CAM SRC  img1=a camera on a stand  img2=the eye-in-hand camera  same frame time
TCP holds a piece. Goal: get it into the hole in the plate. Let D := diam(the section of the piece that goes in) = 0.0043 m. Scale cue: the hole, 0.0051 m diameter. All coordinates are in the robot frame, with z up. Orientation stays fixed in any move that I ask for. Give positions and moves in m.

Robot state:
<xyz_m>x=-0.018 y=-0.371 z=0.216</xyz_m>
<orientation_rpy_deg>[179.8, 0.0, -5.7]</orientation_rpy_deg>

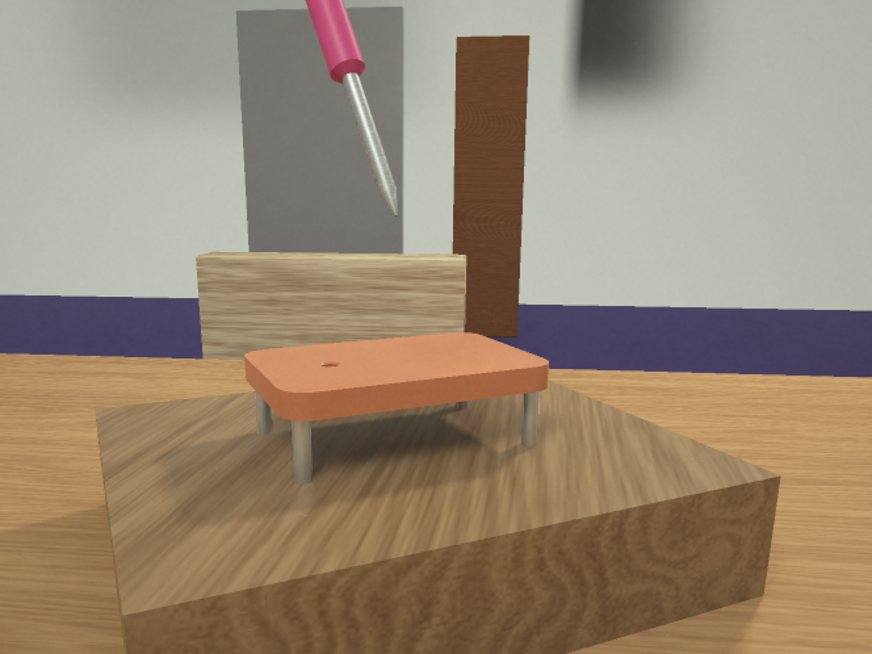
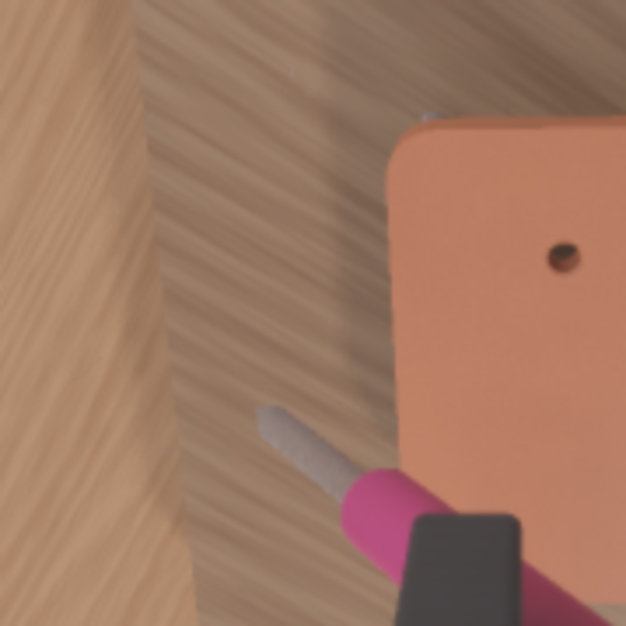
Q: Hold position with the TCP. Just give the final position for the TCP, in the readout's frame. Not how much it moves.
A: x=-0.018 y=-0.371 z=0.216
